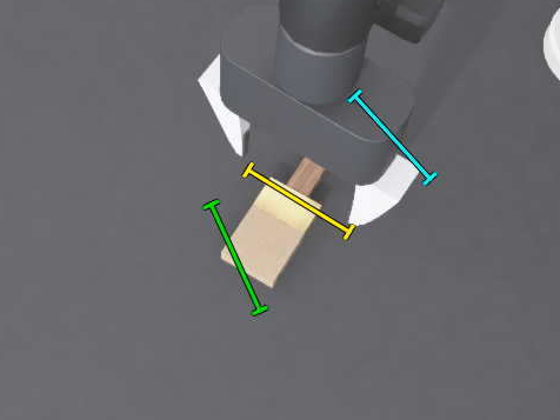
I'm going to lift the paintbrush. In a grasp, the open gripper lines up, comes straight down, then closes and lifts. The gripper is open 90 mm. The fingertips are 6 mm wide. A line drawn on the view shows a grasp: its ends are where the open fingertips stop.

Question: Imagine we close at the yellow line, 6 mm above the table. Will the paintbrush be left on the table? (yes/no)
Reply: no
